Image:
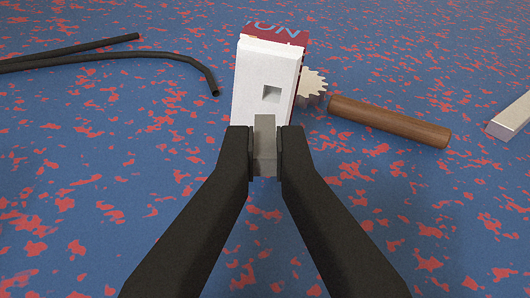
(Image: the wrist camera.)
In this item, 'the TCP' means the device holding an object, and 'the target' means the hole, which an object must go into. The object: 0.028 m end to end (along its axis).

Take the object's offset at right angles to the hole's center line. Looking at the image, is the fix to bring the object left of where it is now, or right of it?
The fix is to bring it left.

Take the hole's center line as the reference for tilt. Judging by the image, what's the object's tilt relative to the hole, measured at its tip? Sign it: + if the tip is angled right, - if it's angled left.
-10°

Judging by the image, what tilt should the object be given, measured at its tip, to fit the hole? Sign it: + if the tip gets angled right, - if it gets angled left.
10°

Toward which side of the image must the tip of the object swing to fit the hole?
Right

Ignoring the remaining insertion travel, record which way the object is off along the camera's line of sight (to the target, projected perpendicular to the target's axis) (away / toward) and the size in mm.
Toward, 2.2 mm

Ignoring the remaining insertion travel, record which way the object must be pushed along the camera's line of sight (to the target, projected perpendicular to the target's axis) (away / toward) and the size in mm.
Away, 2.2 mm

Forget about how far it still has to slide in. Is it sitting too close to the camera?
Yes

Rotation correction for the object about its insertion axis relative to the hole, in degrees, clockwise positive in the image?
+8

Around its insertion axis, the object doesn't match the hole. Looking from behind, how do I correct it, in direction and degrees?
Clockwise by 8°

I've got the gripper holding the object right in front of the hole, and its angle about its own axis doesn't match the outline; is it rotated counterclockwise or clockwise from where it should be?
It's rotated 8° counterclockwise from where it should be.
